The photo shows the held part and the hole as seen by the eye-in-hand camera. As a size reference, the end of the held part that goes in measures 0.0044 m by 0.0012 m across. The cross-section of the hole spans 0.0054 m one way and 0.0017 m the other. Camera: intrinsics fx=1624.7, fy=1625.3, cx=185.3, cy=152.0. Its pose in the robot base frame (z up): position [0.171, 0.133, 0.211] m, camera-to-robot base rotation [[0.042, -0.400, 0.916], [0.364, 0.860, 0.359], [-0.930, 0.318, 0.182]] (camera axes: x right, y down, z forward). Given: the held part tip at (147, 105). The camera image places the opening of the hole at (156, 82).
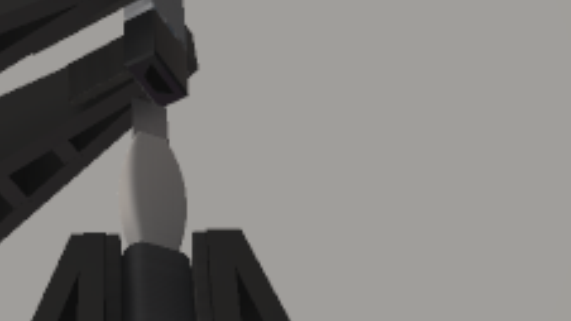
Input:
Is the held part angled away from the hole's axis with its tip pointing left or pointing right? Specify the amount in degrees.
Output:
left, 1°
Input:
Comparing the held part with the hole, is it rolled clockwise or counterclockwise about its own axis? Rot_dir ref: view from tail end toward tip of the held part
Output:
counterclockwise
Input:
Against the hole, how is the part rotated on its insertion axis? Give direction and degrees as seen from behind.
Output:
Anticlockwise 39°
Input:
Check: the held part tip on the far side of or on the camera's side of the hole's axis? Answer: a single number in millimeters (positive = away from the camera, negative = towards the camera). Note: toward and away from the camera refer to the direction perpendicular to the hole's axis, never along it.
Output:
0.6
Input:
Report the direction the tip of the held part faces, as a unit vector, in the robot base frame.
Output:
[0.97, -0.23, 0.01]
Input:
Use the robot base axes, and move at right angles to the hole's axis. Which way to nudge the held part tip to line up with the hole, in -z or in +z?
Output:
-z
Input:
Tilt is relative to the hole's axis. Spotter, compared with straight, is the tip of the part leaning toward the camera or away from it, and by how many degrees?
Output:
Away from the camera, 7°
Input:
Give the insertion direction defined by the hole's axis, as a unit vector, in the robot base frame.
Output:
[0.94, -0.33, -0.05]
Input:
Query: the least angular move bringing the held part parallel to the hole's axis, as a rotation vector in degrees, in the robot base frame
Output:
[1, 3, -6]
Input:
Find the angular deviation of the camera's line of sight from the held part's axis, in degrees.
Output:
34°
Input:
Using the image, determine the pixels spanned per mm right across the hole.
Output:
8.3
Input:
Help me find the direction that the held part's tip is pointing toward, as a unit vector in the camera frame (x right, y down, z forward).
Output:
[-0.05, -0.58, 0.81]
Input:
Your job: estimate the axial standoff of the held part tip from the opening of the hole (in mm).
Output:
3.6 mm
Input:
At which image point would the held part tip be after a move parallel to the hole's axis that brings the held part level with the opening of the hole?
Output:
(146, 86)
